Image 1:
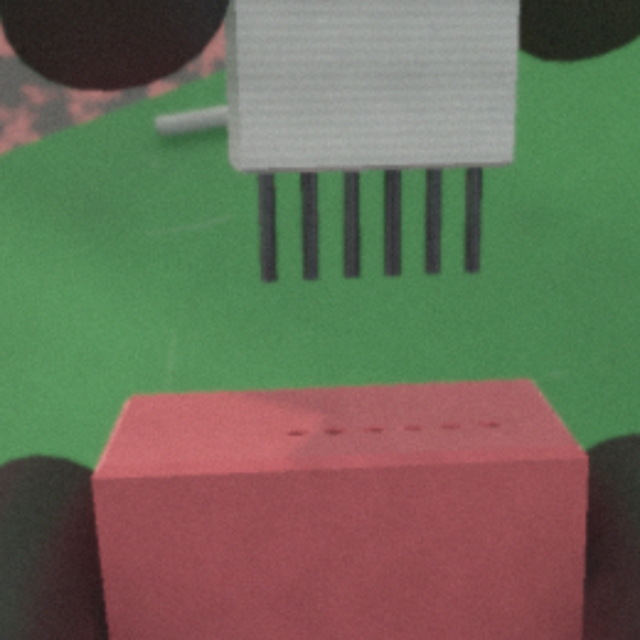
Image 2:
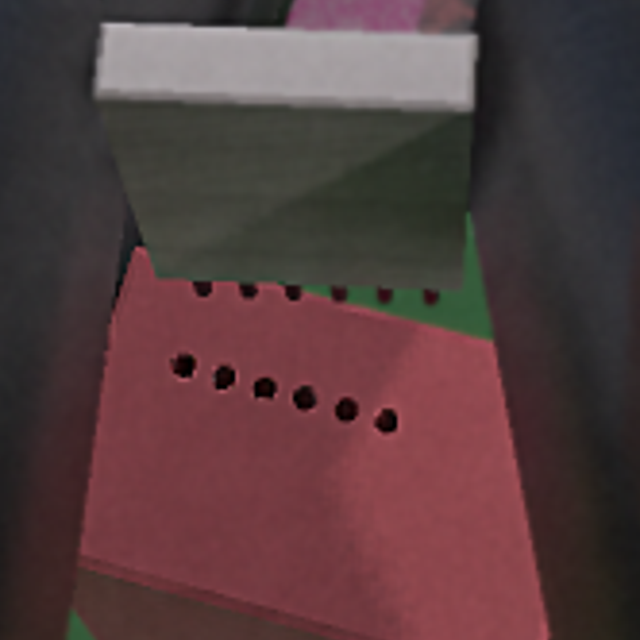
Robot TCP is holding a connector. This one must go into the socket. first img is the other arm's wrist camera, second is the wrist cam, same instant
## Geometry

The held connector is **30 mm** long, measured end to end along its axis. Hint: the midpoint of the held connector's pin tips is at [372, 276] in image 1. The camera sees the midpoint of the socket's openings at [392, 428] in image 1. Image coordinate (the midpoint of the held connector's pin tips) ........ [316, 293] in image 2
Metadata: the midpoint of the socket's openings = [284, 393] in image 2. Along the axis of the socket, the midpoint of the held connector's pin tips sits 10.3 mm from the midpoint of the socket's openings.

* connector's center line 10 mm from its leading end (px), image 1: [372, 97]
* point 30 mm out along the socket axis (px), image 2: [261, 219]
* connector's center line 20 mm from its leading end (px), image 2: [297, 155]
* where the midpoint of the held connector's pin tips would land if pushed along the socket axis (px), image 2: [320, 347]
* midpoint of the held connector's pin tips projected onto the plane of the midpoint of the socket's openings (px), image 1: [376, 442]
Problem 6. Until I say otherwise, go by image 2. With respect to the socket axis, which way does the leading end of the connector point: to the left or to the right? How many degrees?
1 degree right
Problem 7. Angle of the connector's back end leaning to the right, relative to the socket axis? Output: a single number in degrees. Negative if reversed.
-1
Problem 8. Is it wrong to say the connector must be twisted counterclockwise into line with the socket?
Yes
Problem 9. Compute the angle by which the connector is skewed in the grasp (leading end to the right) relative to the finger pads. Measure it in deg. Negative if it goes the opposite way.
3
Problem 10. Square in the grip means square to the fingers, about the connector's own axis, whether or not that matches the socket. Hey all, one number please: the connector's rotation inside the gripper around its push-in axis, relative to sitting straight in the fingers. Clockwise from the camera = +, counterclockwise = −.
5°
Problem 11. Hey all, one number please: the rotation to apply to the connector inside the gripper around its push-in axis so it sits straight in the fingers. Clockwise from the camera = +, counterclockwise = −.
-5°
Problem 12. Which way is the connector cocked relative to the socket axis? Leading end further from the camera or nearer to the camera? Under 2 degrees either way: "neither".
neither
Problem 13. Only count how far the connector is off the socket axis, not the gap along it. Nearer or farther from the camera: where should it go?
nearer
